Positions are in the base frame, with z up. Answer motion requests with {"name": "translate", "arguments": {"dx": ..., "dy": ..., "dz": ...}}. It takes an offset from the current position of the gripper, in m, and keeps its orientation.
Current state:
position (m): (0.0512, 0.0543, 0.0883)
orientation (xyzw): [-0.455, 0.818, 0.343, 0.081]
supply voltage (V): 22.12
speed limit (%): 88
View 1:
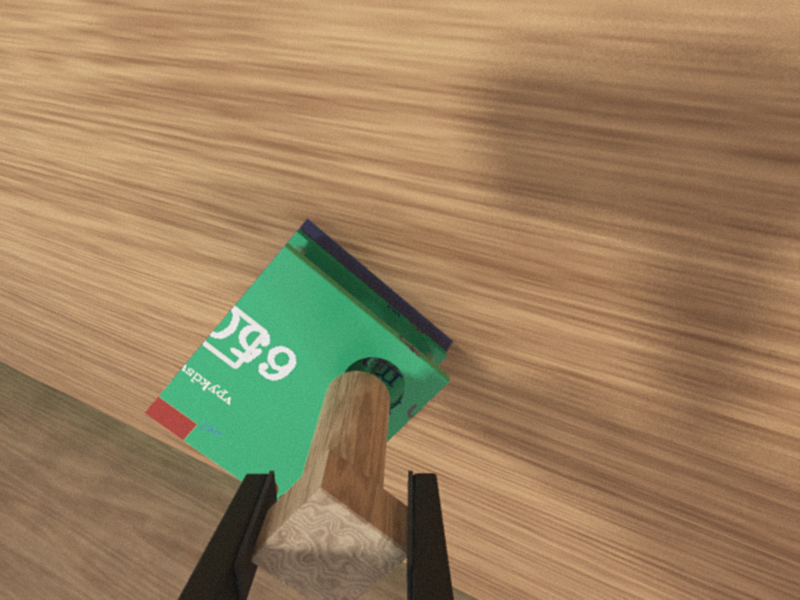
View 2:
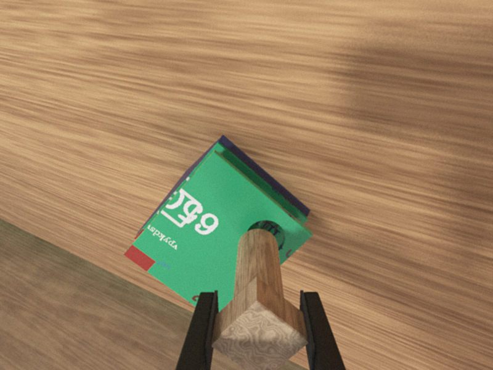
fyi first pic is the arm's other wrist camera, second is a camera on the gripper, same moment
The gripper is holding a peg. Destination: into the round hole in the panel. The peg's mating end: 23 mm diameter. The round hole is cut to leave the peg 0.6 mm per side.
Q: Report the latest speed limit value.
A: 88%
